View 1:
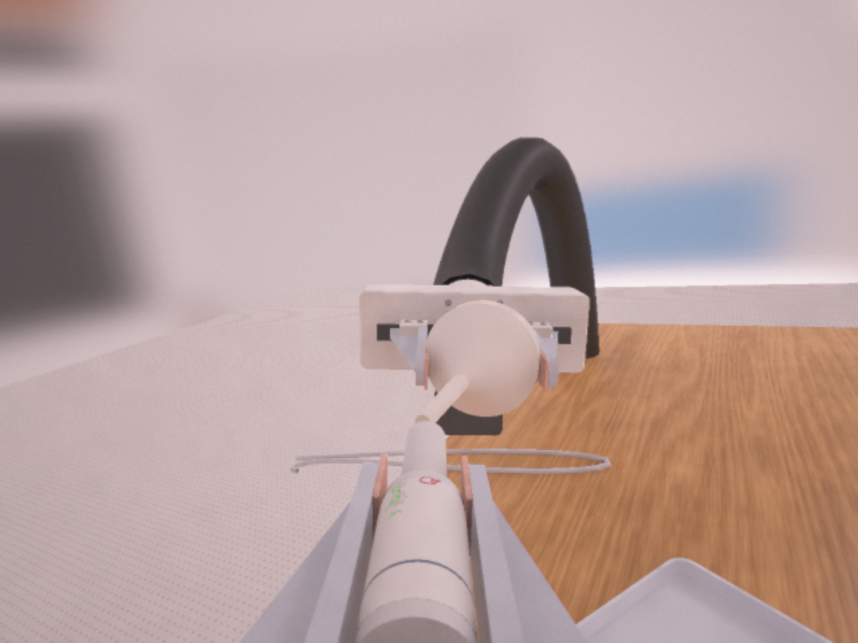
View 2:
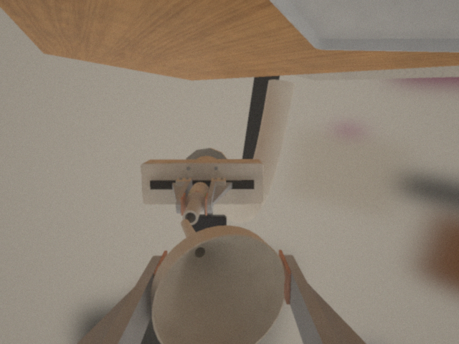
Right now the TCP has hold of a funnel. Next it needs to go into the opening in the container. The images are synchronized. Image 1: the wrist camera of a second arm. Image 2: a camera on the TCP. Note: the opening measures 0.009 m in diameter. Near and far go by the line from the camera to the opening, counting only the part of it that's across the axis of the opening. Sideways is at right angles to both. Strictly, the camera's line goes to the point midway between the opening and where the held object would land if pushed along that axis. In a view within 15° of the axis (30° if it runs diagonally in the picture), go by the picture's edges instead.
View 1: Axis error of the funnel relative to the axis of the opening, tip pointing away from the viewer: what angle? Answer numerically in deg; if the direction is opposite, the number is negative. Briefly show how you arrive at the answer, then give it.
Tip at (422, 423)
50 mm back along its center line: (460, 381)
If it were straight, that would be at (425, 380)
The difference has a component of 2.2 px toward the viewer
At about 2.08 px/mm, that's 2.2 / 2.08 = 1.1 mm
Its back end leans asin(1.1 / 50) = 1° that way, so its tip points away from the viewer
Answer: 1
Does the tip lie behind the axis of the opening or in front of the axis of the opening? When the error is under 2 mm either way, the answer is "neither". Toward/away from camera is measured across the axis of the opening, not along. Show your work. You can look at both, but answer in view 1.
Tip at (422, 423), opening at (425, 439)
Gap along the axis ≈ 20.1 mm
Pushed straight in, it lands at (421, 447)
Its miss has a component of 8.2 px away from the viewer
Scale that way ≈ 2.83 px/mm
Offset = 8.2 / 2.83 = 2.9 mm
Answer: Behind
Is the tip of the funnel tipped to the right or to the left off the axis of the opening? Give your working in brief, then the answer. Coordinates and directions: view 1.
Tip at (422, 423)
50 mm back along its center line: (460, 381)
If it were straight, that would be at (425, 380)
The difference has a component of 35.0 px to the right
At about 2.18 px/mm, that's 35.0 / 2.18 = 16.1 mm
Its back end leans asin(16.1 / 50) = 19° that way, so its tip points to the left
Answer: Left
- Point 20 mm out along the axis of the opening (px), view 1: (426, 415)
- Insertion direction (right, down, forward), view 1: [-0.01, 0.20, -0.98]
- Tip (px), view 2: (184, 223)
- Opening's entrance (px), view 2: (190, 217)
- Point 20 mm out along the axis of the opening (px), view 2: (186, 226)
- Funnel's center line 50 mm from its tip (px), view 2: (200, 253)
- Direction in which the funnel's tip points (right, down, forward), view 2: [-0.33, -0.18, 0.93]
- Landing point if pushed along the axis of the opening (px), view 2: (188, 214)
